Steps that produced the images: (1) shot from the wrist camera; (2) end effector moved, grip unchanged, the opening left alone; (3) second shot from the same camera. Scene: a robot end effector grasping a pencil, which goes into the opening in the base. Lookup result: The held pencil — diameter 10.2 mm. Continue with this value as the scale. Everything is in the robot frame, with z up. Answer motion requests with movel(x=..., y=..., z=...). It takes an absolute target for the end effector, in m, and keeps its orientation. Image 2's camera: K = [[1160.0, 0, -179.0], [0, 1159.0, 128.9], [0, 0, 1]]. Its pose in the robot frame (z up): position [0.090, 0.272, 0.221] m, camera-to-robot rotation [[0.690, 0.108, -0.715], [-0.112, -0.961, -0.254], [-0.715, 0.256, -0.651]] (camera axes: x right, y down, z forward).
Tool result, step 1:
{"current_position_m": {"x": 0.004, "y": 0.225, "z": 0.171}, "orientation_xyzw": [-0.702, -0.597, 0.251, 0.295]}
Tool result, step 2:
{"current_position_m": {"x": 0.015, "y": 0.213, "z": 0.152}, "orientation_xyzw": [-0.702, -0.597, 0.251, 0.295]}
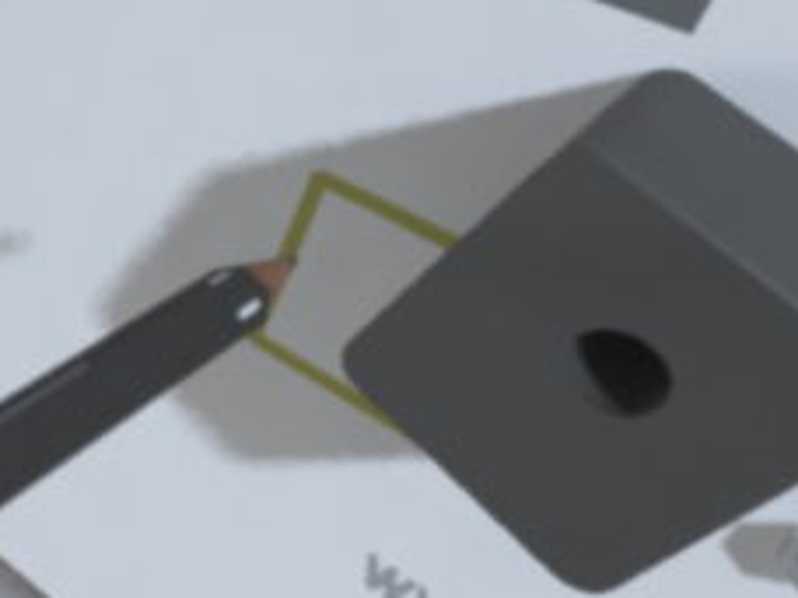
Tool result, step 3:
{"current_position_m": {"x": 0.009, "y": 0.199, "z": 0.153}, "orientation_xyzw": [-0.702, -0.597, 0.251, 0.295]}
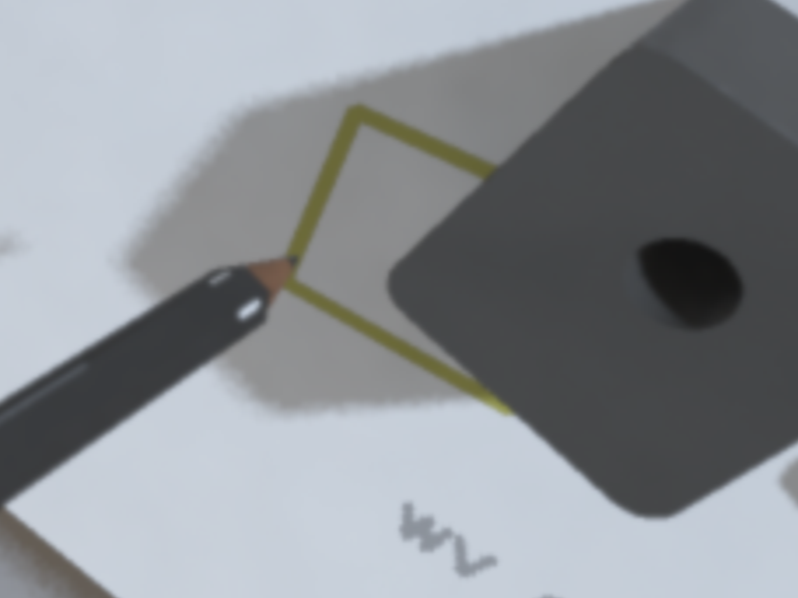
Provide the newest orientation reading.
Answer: [-0.702, -0.597, 0.251, 0.295]
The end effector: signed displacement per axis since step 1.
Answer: {"x": 0.005, "y": -0.026, "z": -0.018}
